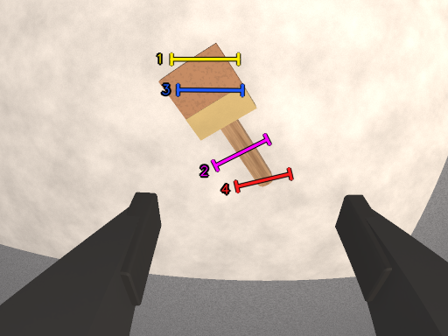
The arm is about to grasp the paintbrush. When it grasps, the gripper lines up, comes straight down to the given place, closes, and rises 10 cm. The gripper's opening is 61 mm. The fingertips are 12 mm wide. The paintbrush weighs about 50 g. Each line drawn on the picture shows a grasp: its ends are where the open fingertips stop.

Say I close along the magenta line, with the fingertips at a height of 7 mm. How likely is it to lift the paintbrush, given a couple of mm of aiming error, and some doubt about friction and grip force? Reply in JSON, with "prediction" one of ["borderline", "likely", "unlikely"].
{"prediction": "likely"}
